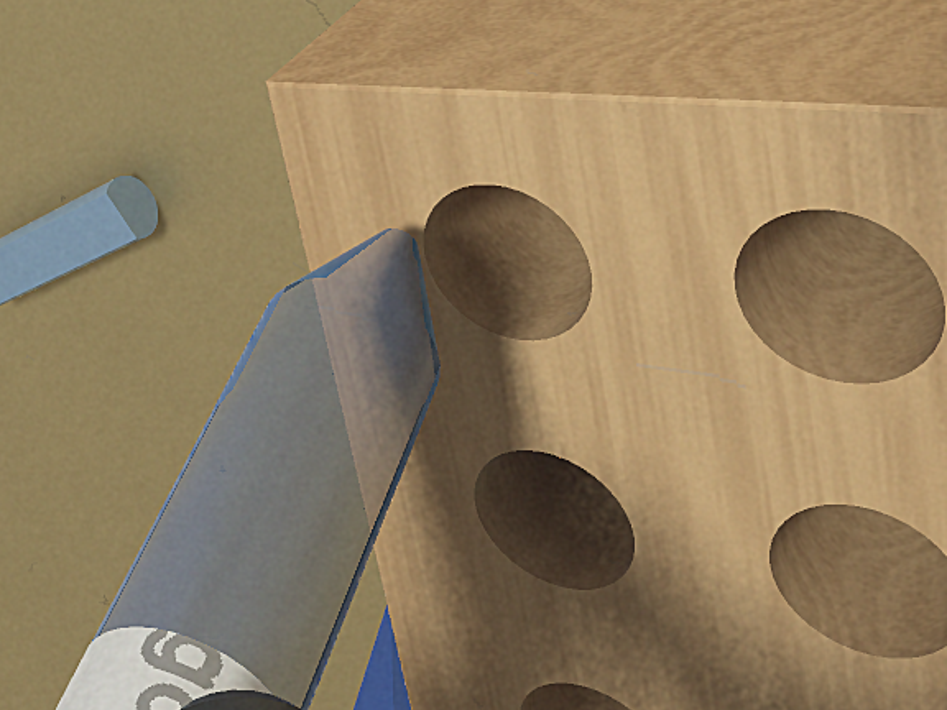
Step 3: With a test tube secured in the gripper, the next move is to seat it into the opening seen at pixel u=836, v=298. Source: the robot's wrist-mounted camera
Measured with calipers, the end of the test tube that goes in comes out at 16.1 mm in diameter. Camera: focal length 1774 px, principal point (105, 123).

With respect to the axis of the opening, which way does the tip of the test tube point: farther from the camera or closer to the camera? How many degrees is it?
closer, 2 deg

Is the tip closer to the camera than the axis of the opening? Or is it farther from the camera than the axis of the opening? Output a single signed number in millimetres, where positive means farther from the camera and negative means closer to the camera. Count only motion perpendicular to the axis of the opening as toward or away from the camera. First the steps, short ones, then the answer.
Tip at (397, 245), opening at (836, 298)
Gap along the axis ≈ 4.3 mm
Pushed straight in, it lands at (417, 223)
Its miss has a component of 177.6 px farther from the camera
Scale that way ≈ 8.93 px/mm
Offset = 177.6 / 8.93 = 19.9 mm
Final answer: 19.9

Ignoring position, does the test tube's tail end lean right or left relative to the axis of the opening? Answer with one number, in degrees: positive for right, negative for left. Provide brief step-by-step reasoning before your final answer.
Tip at (397, 245)
30 mm back along its center line: (291, 476)
If it were straight, that would be at (229, 428)
The difference has a component of 77.2 px right
At about 12.49 px/mm, that's 77.2 / 12.49 = 6.2 mm
Its tail end leans asin(6.2 / 30) = 12° that way, so its tip points left
Final answer: 12

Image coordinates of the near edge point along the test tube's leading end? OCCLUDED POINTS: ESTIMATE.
(405, 231)

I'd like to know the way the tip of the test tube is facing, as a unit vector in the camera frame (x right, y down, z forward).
[0.40, -0.57, 0.71]
